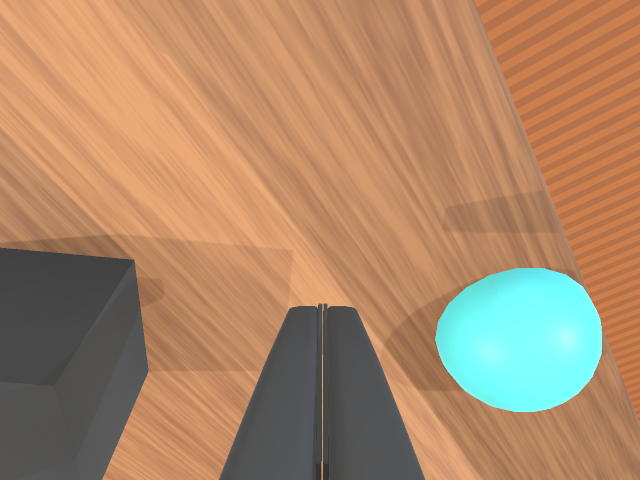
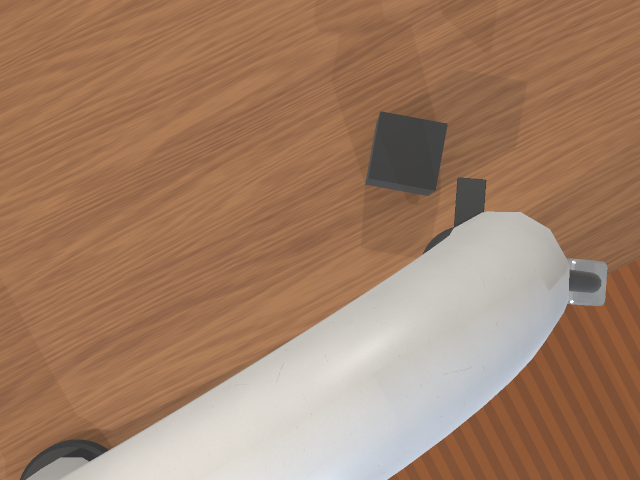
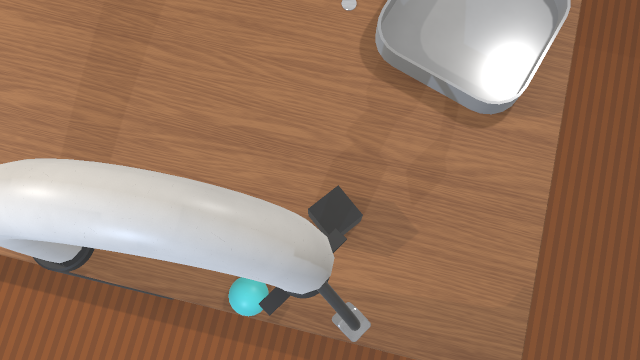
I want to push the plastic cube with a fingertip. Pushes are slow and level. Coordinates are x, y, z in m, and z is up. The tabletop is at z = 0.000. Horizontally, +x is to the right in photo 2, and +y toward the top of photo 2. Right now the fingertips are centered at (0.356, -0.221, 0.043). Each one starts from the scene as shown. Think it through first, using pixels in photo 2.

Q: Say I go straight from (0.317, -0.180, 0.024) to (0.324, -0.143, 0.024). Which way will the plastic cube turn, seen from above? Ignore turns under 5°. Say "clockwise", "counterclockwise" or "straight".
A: Center of mass: (405, 155)
Path: (392, 223) to (400, 178)
The line of the push goes through the center of mass.
That leaves almost no lever to turn it.
Answer: straight

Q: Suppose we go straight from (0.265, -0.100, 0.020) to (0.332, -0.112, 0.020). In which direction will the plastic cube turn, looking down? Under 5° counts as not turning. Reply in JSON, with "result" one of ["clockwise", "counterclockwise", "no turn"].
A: Center of mass: (405, 155)
Path: (329, 126) to (410, 141)
Looking along the push, its line passes 0.013 m left of the center of mass.
Pushing on the left turns it clockwise.
Answer: {"result": "clockwise"}
